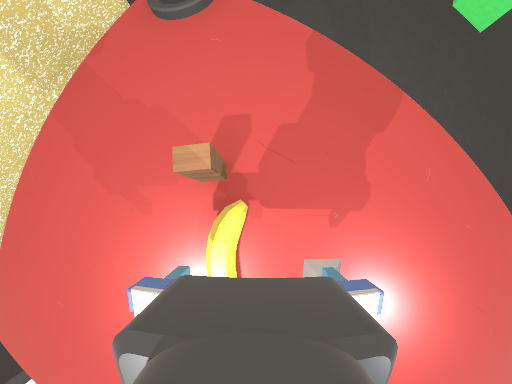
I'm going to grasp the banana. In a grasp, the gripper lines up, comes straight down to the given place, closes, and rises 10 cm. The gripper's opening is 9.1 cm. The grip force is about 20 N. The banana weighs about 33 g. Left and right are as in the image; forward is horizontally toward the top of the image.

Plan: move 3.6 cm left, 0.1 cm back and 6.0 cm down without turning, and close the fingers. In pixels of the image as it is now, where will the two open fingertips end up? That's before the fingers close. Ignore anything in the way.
[170, 254] and [266, 258]

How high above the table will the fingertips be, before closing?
0.6 cm

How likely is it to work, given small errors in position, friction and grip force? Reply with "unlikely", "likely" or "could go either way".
likely

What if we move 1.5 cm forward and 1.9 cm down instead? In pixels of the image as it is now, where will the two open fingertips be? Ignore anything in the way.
[196, 248] and [315, 249]

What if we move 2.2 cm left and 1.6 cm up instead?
[152, 278] and [293, 284]

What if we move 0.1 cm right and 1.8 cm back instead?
[192, 298] and [320, 299]

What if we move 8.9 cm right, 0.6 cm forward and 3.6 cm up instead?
[336, 283] and [453, 266]

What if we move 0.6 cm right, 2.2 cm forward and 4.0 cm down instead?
[209, 235] and [317, 236]

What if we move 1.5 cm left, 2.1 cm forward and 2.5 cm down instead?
[179, 238] and [294, 240]

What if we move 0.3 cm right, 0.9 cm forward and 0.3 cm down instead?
[194, 260] and [324, 261]

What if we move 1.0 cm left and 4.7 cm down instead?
[194, 257] and [297, 259]
